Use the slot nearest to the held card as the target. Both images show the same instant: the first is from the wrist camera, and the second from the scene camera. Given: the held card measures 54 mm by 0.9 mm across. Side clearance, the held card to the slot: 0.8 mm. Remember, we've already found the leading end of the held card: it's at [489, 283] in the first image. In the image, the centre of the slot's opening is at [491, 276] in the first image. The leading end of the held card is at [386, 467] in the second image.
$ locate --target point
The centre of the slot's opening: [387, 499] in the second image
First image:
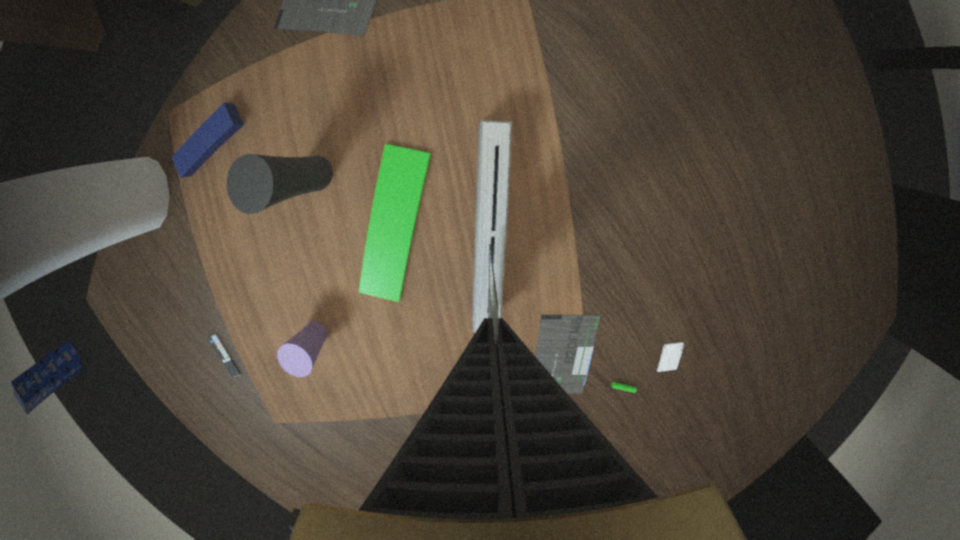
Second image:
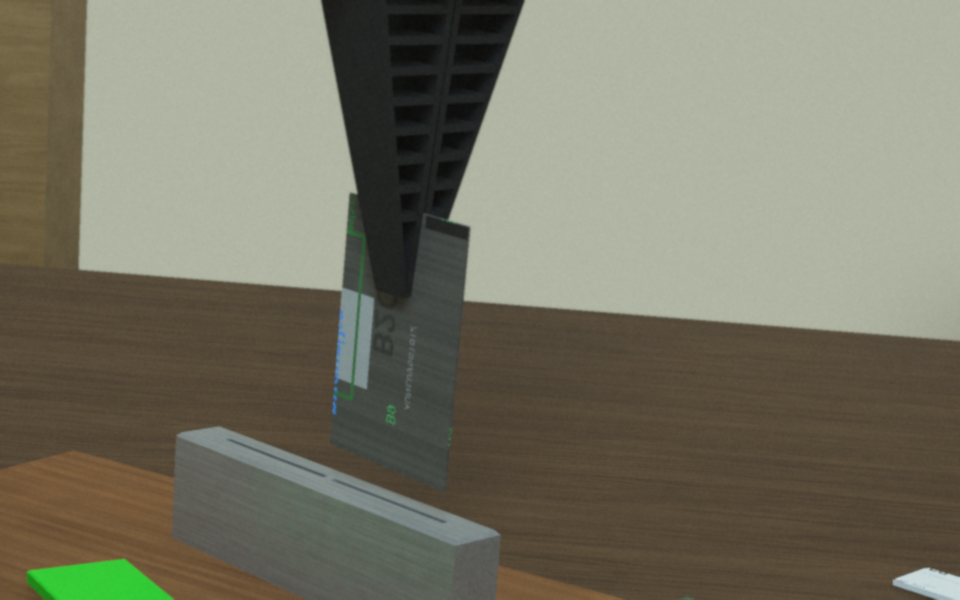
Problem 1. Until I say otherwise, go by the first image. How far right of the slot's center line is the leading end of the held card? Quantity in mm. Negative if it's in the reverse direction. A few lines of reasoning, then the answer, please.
Leading end at [489, 283], slot at [491, 276]
Gap along the axis ≈ 11.6 mm
Pushed straight in, it lands at [487, 277]
Its miss has a component of 3.4 px left
Scale that way ≈ 1.47 px/mm
Offset = 3.4 / 1.47 = 2.3 mm
Answer: -2.3

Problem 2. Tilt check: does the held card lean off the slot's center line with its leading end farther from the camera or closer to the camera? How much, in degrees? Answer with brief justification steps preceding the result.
Leading end at [489, 283]
30 mm back along its center line: [490, 304]
If it were straight, that would be at [492, 301]
The difference has a component of 2.4 px farther from the camera
At about 1.6 px/mm, that's 2.4 / 1.6 = 1.5 mm
Its tail end leans asin(1.5 / 30) = 3° that way, so its leading end points closer to the camera
Answer: 3° closer

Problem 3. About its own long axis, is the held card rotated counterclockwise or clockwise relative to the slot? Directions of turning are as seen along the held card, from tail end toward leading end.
counterclockwise
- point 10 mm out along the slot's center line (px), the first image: [492, 281]
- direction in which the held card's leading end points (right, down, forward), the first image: [0.00, -0.34, 0.94]
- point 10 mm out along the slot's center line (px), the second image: [389, 470]
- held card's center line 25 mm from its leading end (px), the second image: [392, 394]
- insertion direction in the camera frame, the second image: [-0.07, 0.98, 0.18]
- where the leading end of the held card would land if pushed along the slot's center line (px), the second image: [383, 501]
